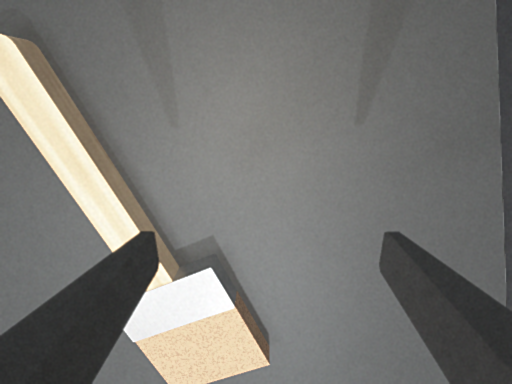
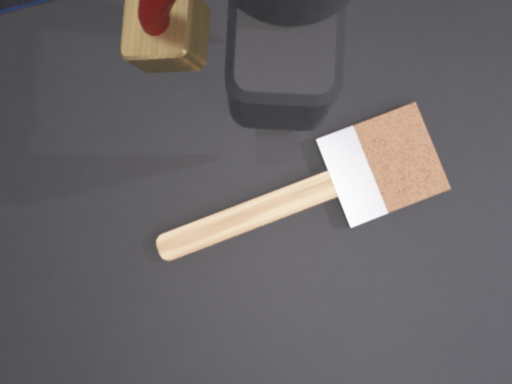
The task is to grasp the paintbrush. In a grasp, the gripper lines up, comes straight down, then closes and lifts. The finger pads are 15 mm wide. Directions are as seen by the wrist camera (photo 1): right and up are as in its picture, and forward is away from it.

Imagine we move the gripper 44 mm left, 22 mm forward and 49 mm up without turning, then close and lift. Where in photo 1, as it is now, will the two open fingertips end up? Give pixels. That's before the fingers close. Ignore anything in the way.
(69, 119) and (247, 116)

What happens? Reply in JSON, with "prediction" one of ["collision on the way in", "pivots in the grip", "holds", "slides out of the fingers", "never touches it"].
{"prediction": "collision on the way in"}
